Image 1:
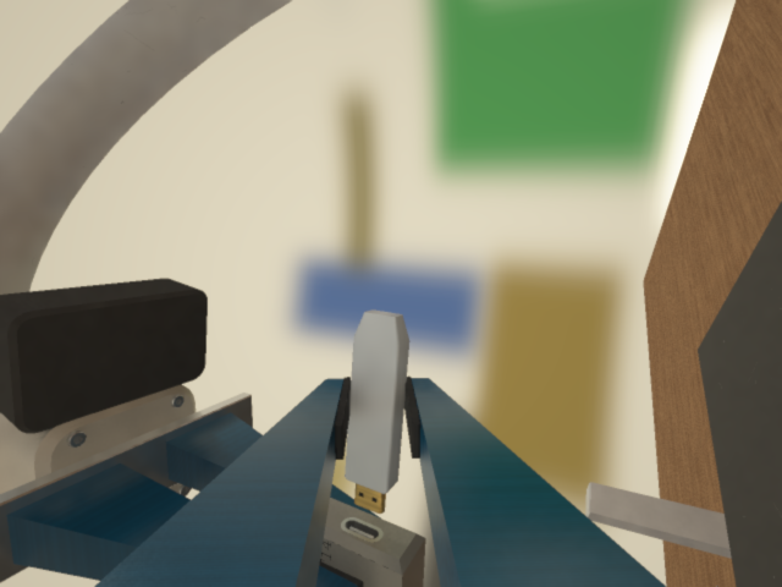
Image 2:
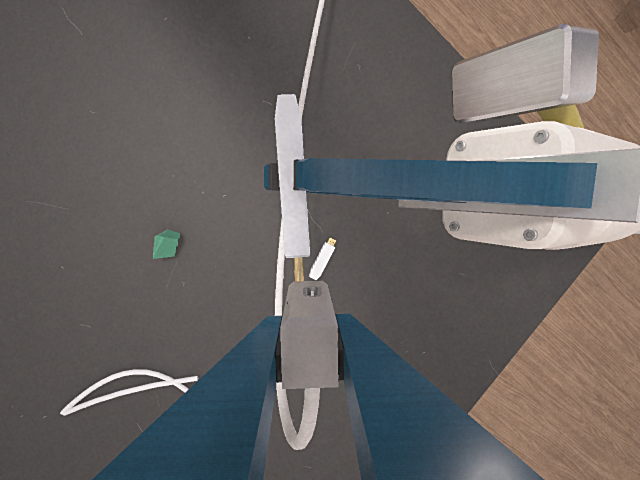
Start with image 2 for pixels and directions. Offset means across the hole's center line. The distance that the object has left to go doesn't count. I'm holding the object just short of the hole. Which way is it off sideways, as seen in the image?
Left.
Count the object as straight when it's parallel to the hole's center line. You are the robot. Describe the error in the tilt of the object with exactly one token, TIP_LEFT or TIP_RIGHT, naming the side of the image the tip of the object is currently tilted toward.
TIP_RIGHT
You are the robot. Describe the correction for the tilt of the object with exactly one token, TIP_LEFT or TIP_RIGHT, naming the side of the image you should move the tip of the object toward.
TIP_LEFT
